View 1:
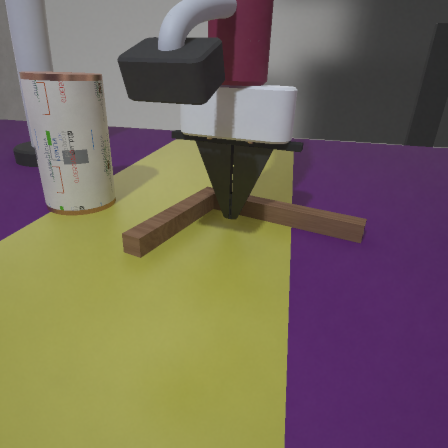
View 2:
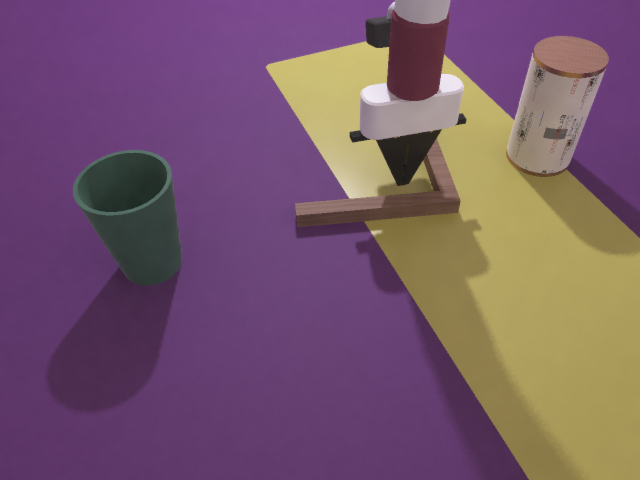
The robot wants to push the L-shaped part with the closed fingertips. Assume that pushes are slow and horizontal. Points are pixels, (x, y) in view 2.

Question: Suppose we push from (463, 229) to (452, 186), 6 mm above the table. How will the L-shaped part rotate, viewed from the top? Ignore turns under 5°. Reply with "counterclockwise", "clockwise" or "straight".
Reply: counterclockwise
